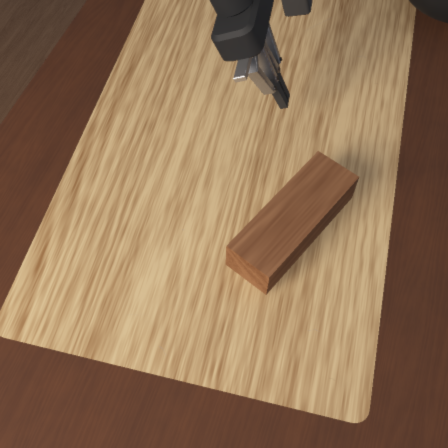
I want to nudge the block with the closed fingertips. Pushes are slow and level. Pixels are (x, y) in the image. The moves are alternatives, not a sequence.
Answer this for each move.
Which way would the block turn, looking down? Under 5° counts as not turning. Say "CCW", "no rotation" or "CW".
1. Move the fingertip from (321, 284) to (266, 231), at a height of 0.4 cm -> CW
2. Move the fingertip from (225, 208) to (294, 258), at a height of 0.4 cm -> CCW
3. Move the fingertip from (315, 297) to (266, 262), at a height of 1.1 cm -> CW
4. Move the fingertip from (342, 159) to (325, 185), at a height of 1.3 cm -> no rotation
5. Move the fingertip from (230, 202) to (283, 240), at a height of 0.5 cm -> CCW
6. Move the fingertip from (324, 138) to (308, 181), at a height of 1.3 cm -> no rotation
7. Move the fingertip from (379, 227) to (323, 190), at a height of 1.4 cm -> CCW
